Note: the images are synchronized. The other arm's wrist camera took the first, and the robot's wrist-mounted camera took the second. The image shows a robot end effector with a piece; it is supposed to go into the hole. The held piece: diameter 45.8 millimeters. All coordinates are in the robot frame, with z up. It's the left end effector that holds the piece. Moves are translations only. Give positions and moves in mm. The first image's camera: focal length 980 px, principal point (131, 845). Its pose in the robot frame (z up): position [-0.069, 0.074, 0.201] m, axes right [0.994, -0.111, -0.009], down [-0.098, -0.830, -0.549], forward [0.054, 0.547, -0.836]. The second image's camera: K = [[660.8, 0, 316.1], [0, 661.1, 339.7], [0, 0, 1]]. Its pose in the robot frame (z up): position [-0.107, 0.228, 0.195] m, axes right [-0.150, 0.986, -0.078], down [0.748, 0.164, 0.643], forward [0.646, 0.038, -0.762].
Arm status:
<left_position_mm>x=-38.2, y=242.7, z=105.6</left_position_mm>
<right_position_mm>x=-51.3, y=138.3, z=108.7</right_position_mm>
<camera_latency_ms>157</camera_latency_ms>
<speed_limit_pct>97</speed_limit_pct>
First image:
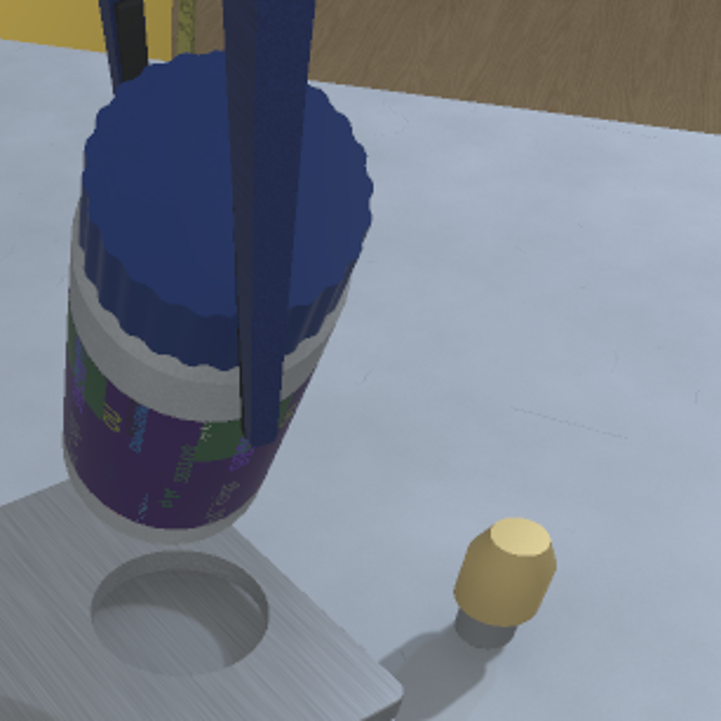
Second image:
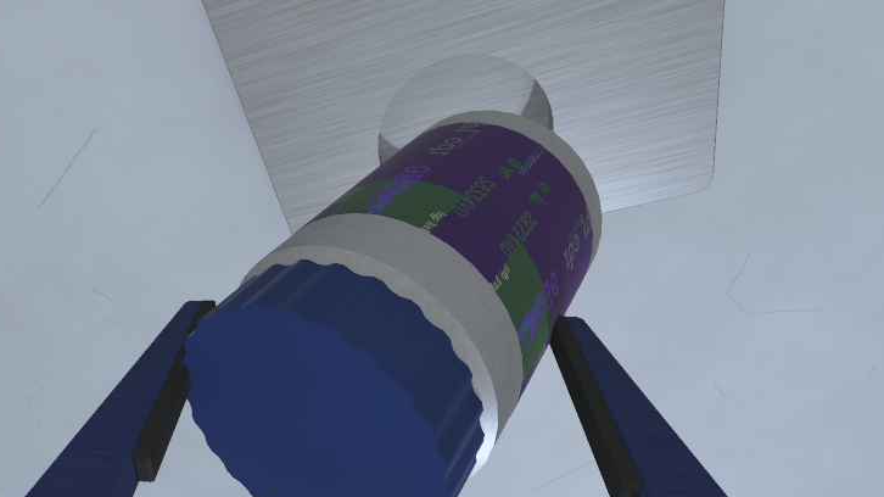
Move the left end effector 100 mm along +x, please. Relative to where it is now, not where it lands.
x=100.0, y=0.0, z=0.0
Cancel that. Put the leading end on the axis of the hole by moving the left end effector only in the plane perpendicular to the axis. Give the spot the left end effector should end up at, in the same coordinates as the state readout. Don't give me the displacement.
x=-33.3, y=242.7, z=105.6
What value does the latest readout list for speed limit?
97%
